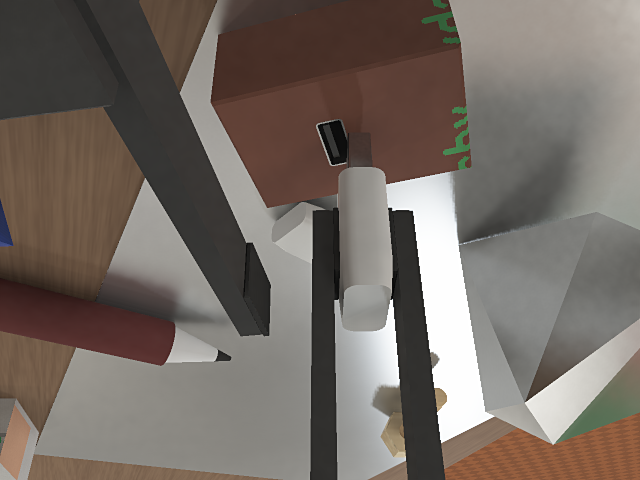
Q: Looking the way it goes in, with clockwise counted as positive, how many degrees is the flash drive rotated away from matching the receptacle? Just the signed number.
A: +15
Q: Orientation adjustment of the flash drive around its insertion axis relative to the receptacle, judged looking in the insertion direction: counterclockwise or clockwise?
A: counterclockwise
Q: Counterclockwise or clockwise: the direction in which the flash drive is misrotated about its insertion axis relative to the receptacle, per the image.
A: clockwise
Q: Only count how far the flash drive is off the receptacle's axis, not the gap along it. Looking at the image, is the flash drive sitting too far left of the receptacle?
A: No
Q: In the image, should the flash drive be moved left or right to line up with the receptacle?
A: Left
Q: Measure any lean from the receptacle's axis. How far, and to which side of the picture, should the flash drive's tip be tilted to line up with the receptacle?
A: 2° to the left
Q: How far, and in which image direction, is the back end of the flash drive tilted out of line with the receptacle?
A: 2° to the left
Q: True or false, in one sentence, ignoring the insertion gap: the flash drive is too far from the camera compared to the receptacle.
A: True, it is too far from the camera.
